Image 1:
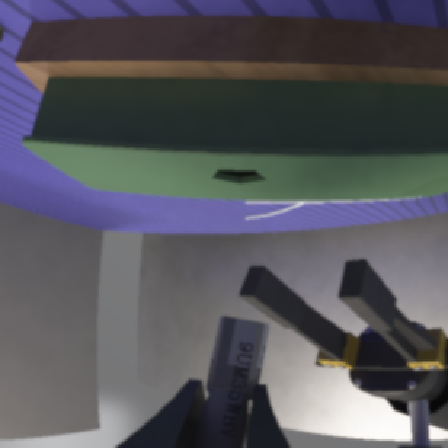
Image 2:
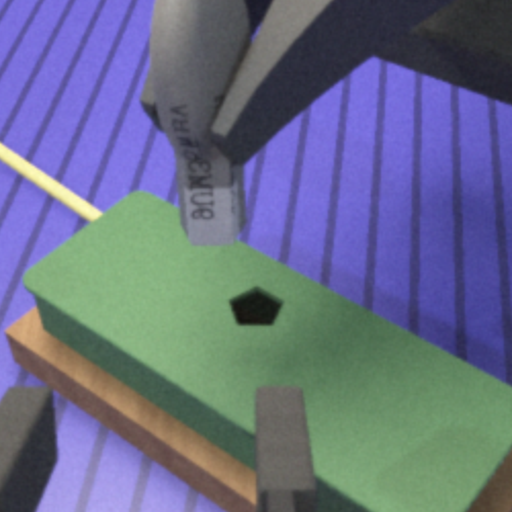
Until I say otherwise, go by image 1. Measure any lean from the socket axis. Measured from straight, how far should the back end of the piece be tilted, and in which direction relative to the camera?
10°, away from the camera
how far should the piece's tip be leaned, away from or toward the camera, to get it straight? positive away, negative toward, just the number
-10°
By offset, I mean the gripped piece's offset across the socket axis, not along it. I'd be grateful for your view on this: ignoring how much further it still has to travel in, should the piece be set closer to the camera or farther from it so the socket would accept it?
closer
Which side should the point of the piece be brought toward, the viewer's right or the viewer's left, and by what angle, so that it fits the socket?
The viewer's left, 10°
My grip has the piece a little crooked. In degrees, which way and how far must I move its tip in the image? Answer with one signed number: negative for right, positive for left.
10°
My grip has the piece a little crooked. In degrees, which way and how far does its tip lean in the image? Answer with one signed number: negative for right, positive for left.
-10°
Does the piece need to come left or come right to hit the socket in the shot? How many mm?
Left, 2.3 mm
